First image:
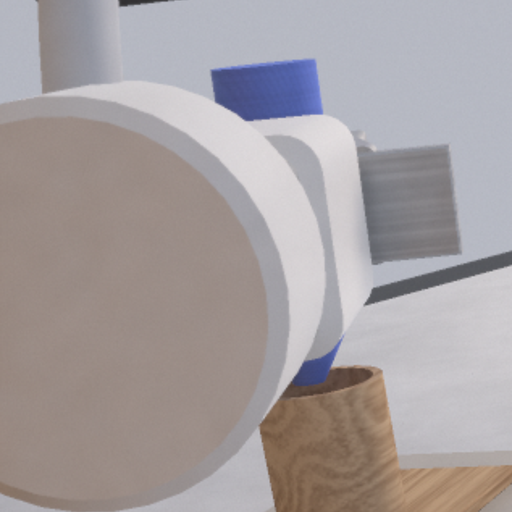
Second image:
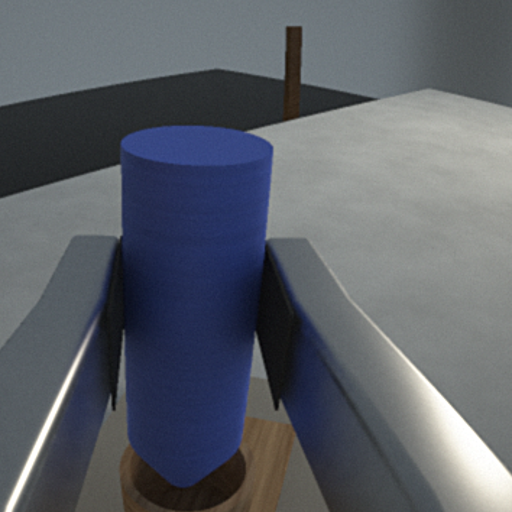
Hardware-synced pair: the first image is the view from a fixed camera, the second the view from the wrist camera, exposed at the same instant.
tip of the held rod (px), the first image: (309, 382)
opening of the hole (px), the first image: (317, 382)
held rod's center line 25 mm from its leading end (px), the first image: (296, 293)
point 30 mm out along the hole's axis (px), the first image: (297, 277)
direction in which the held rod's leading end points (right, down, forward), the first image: [0.10, 0.96, 0.26]
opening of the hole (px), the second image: (187, 466)
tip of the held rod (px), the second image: (182, 474)
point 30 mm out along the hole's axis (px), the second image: (187, 382)
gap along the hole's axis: 0.0012 m
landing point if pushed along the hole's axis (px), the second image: (182, 477)
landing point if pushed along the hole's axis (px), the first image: (310, 386)
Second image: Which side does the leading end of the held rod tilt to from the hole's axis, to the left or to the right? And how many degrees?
2° left
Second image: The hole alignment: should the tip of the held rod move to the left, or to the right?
right
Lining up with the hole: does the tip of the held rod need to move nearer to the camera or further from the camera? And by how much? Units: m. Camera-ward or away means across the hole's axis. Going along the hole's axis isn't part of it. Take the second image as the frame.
0.0042 m further
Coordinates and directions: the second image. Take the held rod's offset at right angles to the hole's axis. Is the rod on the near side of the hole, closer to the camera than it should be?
Yes
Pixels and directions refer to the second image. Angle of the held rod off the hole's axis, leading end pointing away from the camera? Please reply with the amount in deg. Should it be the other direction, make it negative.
-1
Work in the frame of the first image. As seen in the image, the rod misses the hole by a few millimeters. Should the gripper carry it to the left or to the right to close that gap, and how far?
To the right, 2.2 mm
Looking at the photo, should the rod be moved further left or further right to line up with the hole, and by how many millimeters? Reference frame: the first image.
Further right, 2.2 mm
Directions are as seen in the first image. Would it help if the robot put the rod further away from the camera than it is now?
Yes
